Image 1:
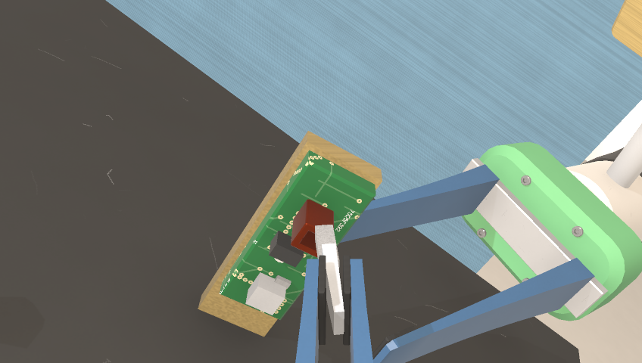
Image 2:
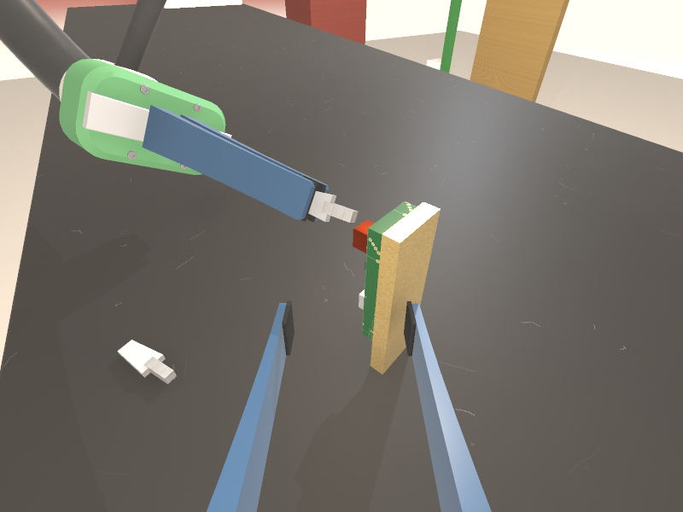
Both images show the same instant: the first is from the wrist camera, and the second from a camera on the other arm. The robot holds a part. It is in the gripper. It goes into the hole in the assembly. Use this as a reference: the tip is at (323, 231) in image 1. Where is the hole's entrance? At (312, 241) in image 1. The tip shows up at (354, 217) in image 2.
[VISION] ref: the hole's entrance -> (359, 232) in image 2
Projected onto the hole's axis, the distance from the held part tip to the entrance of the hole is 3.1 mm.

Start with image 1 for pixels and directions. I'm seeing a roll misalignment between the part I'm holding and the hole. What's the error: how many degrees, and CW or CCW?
31° CCW

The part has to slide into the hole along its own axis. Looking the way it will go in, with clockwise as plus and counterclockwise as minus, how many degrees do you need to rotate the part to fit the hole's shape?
+31°

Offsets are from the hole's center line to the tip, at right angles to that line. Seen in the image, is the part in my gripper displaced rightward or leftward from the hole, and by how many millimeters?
Rightward, 3.3 mm

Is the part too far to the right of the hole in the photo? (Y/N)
Y

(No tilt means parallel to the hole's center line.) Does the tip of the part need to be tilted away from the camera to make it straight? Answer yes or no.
yes

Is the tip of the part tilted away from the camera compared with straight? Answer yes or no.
no

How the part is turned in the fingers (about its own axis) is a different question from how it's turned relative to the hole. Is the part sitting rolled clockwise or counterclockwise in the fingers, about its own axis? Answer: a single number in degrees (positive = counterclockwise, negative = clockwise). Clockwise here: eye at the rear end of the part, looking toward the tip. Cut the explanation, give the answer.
0

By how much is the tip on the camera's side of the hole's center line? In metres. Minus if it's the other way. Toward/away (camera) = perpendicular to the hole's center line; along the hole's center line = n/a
0.0061

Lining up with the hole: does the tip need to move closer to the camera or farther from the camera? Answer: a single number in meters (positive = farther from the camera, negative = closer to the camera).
0.0061

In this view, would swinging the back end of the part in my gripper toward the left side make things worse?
No

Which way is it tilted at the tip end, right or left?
left
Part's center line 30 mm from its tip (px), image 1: (336, 310)
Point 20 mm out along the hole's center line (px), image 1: (309, 286)
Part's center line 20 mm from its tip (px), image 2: (316, 203)
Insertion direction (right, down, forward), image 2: [0.76, 0.42, -0.49]
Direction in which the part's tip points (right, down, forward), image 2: [0.85, 0.35, -0.40]
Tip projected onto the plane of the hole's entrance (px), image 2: (359, 219)
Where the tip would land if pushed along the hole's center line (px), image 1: (323, 225)

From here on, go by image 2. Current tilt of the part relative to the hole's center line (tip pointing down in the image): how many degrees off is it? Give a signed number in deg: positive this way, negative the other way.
-5

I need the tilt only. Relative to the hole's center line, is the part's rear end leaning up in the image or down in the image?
Down

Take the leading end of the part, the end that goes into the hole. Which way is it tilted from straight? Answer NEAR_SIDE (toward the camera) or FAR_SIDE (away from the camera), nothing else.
FAR_SIDE

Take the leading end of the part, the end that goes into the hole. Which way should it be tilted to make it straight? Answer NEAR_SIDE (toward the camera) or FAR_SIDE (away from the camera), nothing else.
NEAR_SIDE
